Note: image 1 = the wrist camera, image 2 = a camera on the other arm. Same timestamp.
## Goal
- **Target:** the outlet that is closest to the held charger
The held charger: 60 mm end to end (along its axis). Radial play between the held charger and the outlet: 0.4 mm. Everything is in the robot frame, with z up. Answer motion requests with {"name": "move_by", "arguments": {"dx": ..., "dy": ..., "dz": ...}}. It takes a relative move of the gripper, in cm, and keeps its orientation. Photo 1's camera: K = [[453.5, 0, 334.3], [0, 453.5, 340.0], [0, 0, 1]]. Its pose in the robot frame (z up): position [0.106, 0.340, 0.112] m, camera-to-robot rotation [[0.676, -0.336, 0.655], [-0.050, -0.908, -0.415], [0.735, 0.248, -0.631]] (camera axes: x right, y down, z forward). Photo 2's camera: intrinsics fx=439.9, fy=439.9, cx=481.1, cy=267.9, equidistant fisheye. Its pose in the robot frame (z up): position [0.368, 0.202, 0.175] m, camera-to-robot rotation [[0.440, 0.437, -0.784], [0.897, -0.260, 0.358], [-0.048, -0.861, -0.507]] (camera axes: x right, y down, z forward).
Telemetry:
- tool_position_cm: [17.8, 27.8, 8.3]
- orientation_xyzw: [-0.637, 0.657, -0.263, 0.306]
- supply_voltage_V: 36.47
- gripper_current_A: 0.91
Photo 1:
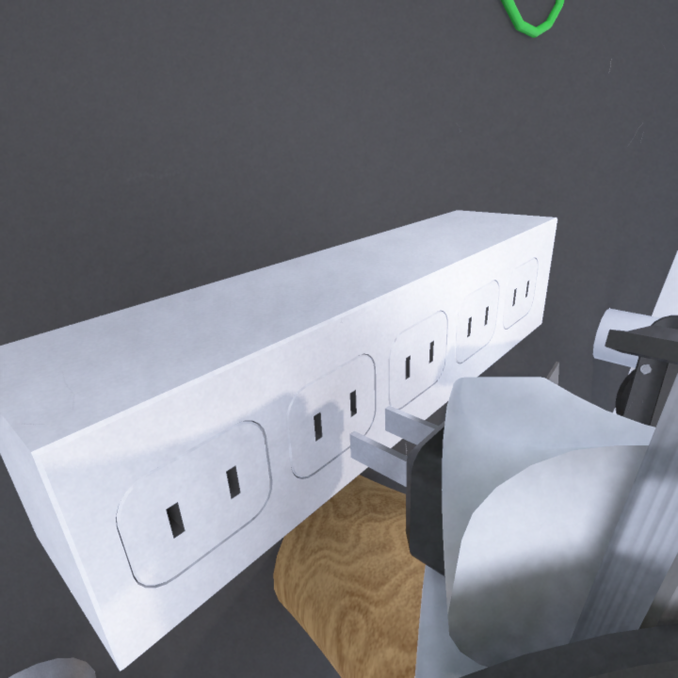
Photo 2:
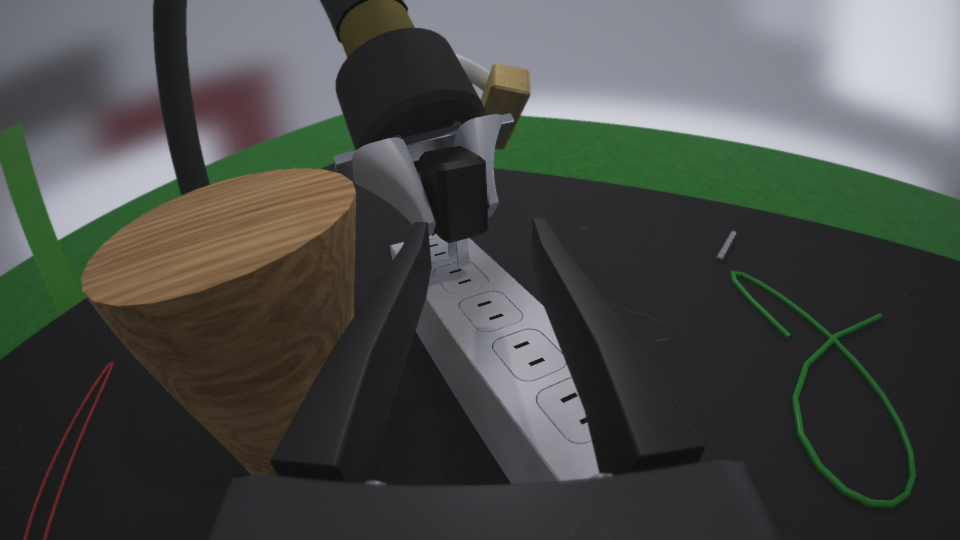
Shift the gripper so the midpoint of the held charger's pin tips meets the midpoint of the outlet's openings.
{"name": "move_by", "arguments": {"dx": 0.0, "dy": 0.0, "dz": -1.0}}
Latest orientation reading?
[-0.637, 0.657, -0.263, 0.306]
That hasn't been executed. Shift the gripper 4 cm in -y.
{"name": "move_by", "arguments": {"dx": 0.0, "dy": -4.0, "dz": 0.0}}
